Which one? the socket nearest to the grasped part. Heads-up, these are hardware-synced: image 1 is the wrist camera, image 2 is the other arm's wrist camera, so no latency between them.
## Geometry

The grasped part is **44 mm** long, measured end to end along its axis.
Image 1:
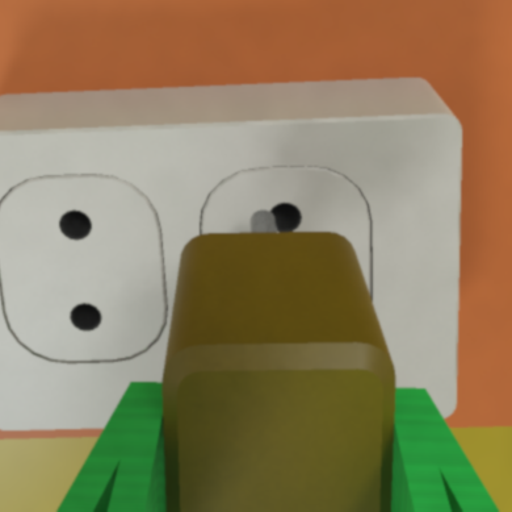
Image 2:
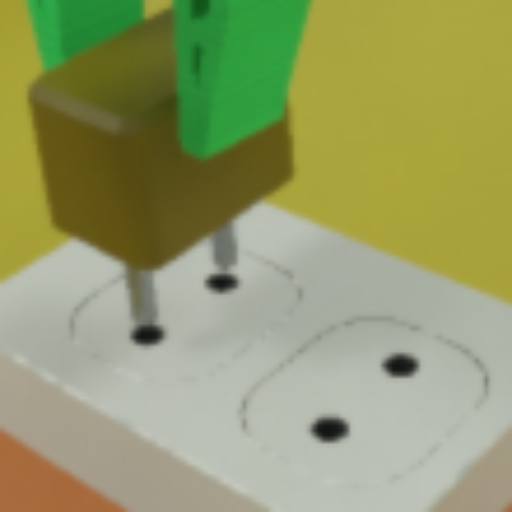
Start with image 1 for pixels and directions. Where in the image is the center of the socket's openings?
(286, 265)

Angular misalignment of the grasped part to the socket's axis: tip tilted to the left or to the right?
Left

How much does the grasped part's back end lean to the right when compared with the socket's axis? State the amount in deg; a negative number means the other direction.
2

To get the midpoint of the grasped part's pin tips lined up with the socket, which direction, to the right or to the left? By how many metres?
Right, 0.0043 m

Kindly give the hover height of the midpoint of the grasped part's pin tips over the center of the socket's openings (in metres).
0.0080 m

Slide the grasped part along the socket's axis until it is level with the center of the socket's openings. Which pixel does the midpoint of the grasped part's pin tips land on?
(262, 246)

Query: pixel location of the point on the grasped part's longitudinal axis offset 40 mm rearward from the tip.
(277, 474)

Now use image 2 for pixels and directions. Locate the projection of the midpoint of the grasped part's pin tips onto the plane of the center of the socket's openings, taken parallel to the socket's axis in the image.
(189, 328)

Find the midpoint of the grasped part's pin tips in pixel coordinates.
(186, 290)

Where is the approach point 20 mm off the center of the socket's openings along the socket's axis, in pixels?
(179, 210)

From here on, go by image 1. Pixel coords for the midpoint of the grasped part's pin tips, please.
(262, 272)

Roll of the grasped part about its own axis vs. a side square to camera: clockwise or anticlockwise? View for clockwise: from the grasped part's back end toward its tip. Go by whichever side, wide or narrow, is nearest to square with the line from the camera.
Clockwise

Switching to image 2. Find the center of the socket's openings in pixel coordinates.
(186, 308)

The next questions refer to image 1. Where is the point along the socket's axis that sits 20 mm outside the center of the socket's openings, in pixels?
(293, 341)

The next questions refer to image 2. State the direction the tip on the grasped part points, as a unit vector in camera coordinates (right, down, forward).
[0.11, 0.88, 0.47]

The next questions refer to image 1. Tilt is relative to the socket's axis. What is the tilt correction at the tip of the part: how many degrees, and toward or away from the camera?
2° toward the camera

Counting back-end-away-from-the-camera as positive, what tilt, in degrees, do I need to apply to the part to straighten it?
2 degrees

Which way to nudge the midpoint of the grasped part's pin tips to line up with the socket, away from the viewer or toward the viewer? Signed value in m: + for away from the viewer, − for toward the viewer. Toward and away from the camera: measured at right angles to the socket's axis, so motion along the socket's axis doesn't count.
0.0040

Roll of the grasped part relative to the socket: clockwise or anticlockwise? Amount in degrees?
Clockwise, 2 degrees

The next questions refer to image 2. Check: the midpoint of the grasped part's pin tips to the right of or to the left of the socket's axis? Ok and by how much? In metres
Right, 0.0003 m
